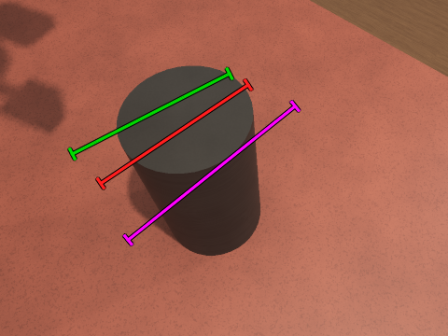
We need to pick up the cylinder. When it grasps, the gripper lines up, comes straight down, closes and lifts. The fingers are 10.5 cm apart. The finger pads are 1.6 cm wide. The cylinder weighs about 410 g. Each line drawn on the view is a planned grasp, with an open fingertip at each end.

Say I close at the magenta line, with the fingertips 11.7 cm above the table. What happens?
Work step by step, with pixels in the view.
Open fingertips: [128, 239] and [295, 106]
Way in: clear.
The fingers overlap it by 0.3 cm from their tips.
They only catch its edge, so the first finger pushes it aside.
Answer: A finger catches its edge, and pushes it aside.
